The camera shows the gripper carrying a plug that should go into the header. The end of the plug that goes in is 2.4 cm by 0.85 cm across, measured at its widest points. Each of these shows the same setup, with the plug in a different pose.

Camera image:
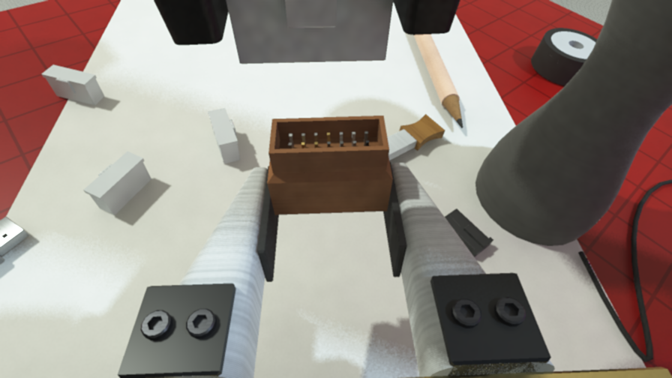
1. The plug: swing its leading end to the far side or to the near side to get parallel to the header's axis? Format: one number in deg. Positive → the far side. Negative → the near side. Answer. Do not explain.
0
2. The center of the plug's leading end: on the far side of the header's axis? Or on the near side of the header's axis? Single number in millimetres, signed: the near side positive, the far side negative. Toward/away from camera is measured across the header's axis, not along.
4.6
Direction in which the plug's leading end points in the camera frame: [-0.01, 0.62, 0.78]

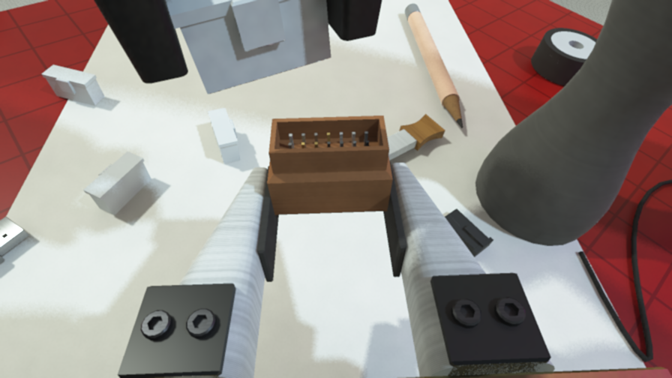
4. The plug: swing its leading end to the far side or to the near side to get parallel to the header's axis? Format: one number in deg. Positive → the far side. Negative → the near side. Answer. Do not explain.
1
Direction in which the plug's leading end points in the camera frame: [0.07, 0.61, 0.79]

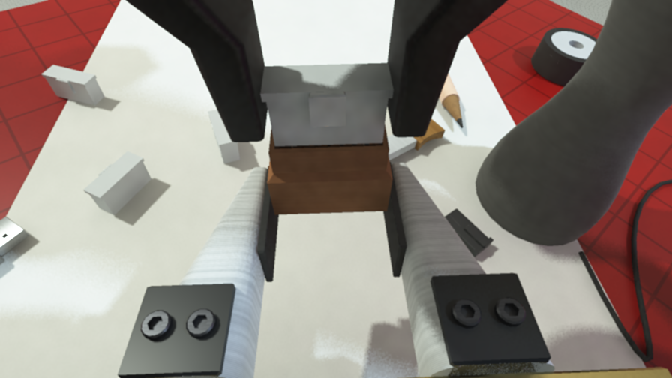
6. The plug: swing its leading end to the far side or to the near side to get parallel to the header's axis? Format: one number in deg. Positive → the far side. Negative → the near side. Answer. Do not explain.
0
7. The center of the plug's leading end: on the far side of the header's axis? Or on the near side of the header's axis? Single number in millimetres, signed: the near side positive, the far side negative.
0.0
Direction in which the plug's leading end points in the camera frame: [0.01, 0.61, 0.79]

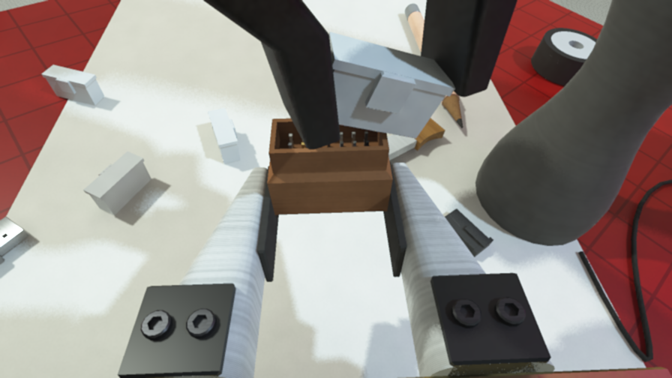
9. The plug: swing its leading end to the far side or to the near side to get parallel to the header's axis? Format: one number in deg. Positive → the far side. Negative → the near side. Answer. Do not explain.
2
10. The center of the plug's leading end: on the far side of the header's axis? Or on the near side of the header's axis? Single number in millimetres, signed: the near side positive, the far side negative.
-1.0
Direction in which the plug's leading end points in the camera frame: [-0.33, 0.60, 0.73]

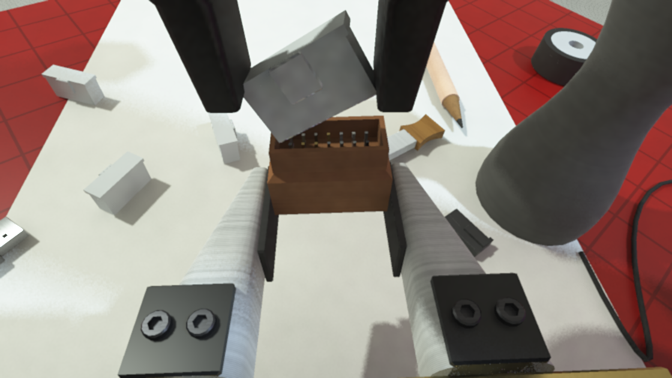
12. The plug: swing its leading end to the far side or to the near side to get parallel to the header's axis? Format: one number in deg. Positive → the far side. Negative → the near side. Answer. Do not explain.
15
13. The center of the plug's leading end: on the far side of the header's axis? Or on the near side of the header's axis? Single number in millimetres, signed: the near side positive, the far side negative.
0.1
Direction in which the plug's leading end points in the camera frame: [0.51, 0.68, 0.53]

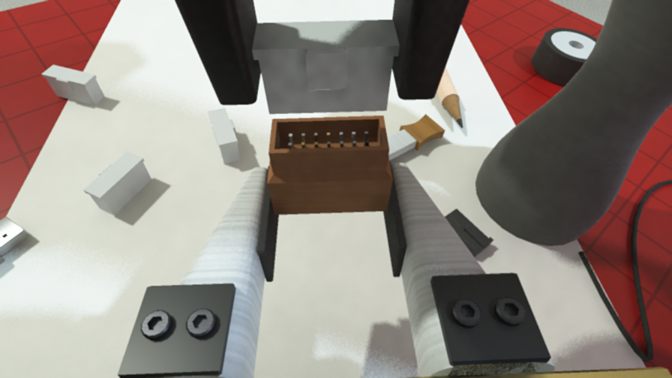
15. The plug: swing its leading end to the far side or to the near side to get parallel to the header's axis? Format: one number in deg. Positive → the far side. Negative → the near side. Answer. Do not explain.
0
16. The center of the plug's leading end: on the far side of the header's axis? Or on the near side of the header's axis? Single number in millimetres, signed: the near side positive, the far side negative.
-0.2
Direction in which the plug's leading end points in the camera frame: [0.01, 0.61, 0.79]
